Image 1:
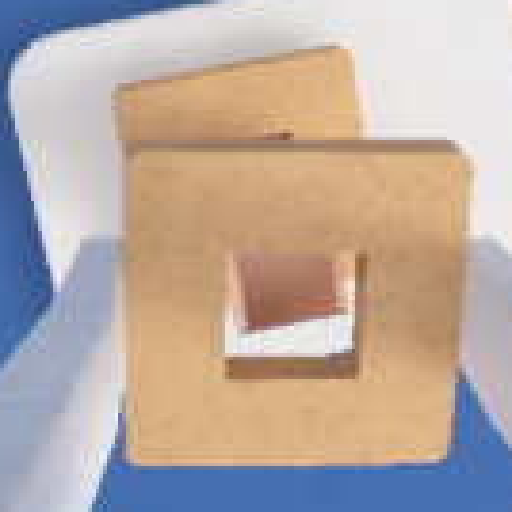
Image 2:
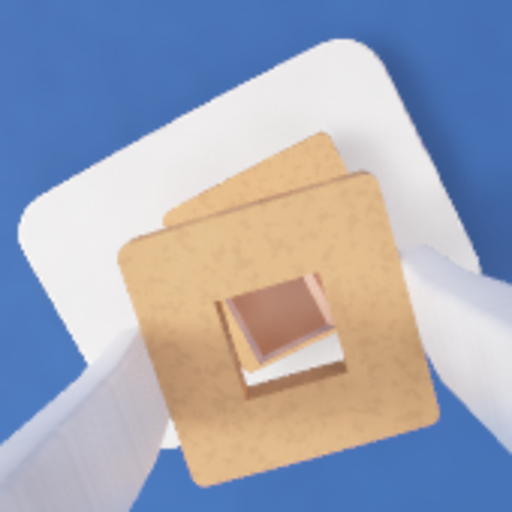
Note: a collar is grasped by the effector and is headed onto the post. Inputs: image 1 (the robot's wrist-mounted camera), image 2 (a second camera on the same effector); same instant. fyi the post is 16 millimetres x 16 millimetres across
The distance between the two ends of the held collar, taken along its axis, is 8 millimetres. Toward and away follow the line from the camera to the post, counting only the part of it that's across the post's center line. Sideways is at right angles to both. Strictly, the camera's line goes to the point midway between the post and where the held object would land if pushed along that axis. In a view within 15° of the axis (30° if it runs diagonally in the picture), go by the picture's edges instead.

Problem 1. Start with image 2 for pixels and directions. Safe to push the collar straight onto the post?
Not yet. Twist the collar 11.1° anticlockwise, as seen from its back end. Move the collar 0.9 mm to the left. Then guide it straight on.
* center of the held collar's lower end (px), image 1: [289, 295]
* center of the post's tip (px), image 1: [286, 276]
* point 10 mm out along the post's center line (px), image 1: [295, 302]
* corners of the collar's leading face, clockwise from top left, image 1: [123, 137], [459, 138], [435, 434], [128, 439]
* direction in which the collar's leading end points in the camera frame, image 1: [0.00, -0.26, 0.97]
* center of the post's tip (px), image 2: [278, 308]
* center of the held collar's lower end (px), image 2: [281, 325]
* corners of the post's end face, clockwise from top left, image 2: [228, 293], [294, 259], [328, 324], [262, 356]
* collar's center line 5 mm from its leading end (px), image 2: [281, 333]
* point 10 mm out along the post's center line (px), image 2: [276, 323]
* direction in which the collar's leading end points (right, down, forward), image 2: [0.00, -0.26, 0.97]
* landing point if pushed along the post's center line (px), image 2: [283, 311]
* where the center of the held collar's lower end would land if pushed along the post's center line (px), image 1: [280, 271]
